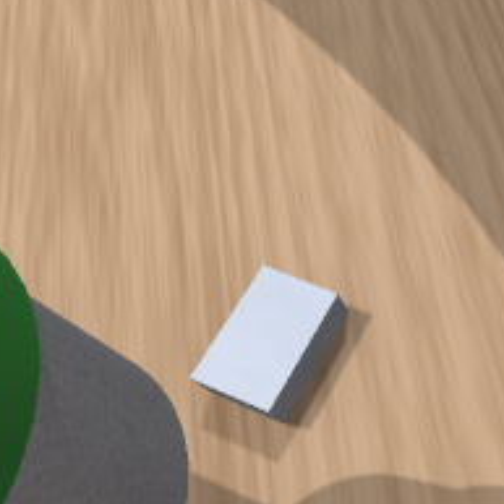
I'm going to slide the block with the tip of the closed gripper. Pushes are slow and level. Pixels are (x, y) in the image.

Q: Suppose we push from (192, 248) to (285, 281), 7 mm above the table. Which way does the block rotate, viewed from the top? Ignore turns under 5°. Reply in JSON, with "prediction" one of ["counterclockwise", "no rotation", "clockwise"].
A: {"prediction": "clockwise"}

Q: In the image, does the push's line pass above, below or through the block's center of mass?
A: Above it

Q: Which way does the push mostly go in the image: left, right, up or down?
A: right
